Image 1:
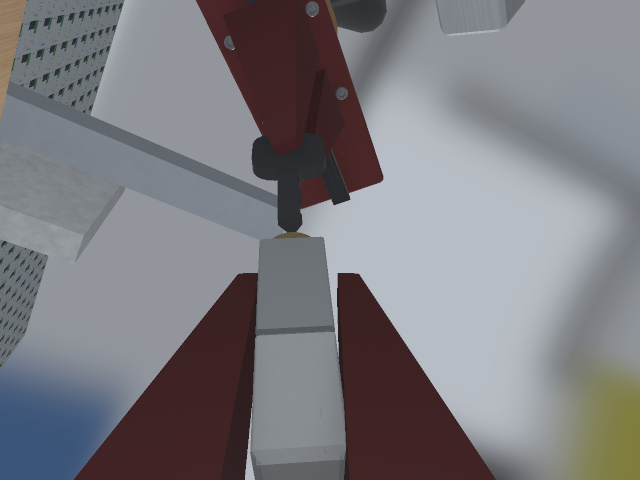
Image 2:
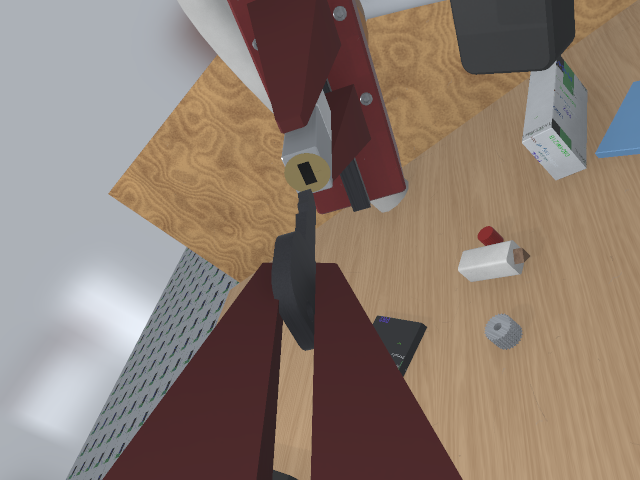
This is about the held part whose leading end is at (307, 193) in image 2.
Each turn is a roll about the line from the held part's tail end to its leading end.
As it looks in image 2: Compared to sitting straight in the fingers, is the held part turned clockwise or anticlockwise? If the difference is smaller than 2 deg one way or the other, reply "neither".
anticlockwise

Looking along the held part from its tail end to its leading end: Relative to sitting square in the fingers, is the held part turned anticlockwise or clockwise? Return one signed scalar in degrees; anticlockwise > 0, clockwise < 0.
+20

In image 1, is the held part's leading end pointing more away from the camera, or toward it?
toward

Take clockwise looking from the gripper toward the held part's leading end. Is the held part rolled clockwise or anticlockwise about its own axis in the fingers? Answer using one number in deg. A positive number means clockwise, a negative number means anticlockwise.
-20
